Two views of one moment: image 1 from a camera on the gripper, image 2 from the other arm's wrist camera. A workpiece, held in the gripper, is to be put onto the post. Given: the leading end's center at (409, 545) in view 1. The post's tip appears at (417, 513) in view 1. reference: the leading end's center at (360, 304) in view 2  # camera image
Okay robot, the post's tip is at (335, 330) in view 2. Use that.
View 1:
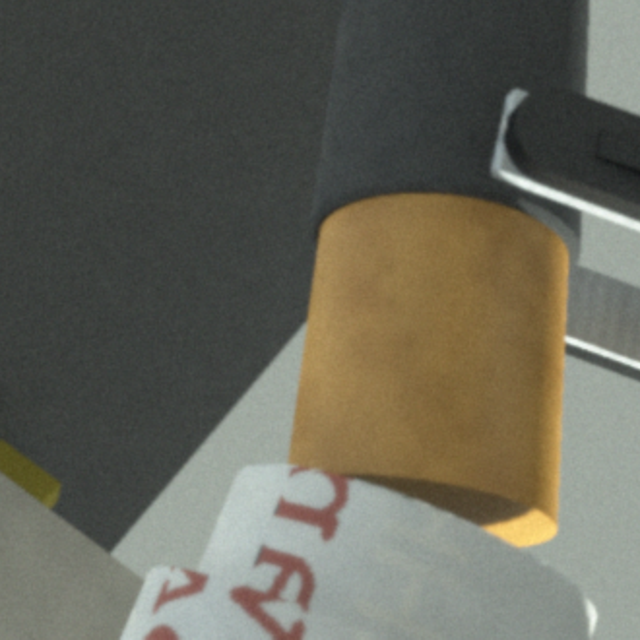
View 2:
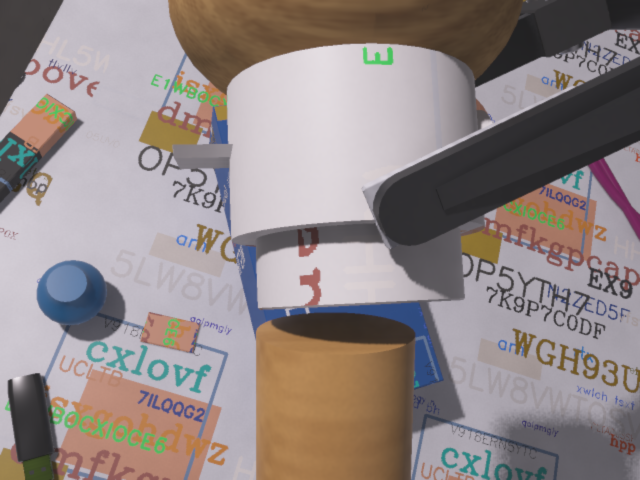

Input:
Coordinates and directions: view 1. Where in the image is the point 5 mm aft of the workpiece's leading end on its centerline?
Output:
(390, 600)
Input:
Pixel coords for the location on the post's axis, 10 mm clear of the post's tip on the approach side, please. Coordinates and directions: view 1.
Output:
(406, 626)
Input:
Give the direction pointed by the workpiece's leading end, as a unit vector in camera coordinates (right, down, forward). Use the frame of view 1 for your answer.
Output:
[0.39, -0.83, 0.41]
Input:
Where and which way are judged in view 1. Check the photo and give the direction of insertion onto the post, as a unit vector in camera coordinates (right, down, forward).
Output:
[0.17, -0.88, 0.45]
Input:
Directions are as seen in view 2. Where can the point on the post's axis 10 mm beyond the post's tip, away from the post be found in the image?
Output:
(336, 268)
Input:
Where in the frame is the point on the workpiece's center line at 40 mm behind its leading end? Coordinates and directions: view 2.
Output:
(348, 63)
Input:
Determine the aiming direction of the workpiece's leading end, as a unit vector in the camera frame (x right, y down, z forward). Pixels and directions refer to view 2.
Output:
[0.05, 0.99, -0.10]
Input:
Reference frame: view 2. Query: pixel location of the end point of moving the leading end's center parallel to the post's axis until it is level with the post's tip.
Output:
(360, 328)
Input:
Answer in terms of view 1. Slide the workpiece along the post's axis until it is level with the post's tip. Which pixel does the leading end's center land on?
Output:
(413, 502)
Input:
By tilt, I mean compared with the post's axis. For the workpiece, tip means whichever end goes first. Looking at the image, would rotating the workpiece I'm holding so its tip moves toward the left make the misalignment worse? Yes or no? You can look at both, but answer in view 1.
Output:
No
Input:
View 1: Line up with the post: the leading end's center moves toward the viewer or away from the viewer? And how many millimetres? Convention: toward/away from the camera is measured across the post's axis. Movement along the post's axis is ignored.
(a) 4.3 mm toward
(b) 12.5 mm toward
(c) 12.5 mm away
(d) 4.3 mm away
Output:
d
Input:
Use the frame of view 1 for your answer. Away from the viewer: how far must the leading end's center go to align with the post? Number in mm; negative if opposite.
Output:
4.3
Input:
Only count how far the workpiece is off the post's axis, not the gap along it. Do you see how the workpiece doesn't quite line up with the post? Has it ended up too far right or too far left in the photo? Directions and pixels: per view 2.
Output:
It's ended up too far right.
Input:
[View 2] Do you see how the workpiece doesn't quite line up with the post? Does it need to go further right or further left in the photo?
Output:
It needs to go further left.
